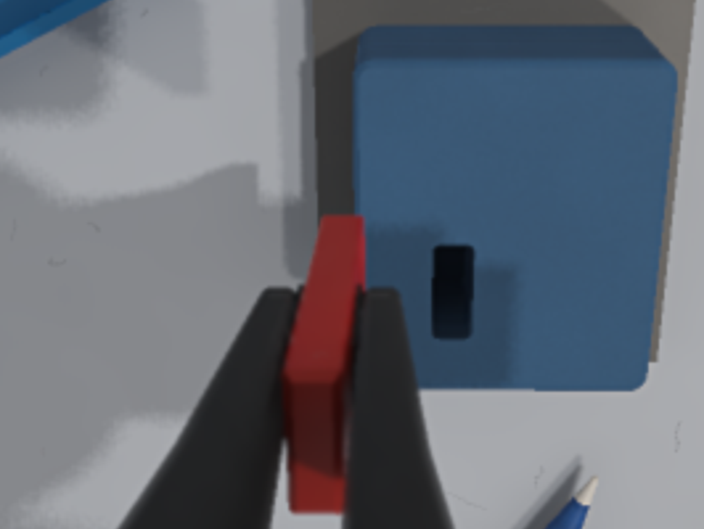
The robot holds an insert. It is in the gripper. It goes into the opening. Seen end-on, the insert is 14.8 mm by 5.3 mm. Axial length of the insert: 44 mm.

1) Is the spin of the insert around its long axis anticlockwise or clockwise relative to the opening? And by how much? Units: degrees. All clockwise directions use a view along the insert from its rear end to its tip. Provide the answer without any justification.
1° anticlockwise

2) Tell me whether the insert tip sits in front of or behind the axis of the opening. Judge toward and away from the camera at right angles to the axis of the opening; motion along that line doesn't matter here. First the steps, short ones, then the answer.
Tip at [344, 268], opening at [452, 292]
Gap along the axis ≈ 24.3 mm
Pushed straight in, it lands at [351, 199]
Its miss has a component of 94.1 px toward the viewer
Scale that way ≈ 6.2 px/mm
Offset = 94.1 / 6.2 = 15.2 mm
So: In front

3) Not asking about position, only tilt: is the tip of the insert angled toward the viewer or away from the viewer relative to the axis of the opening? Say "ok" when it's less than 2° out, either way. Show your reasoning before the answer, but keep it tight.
If it were straight, the insert would be seen about 25° from end-on
It's seen about 22° from end-on
Its rear end leans 25 - 22 = 3° toward the viewer, so its tip points away from the viewer
So: Away
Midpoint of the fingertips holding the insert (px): [331, 318]
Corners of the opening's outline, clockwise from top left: [432, 244], [474, 244], [471, 339], [430, 339]
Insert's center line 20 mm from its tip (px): [333, 335]
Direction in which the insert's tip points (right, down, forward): [0.05, -0.33, 0.94]
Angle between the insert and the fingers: 1°
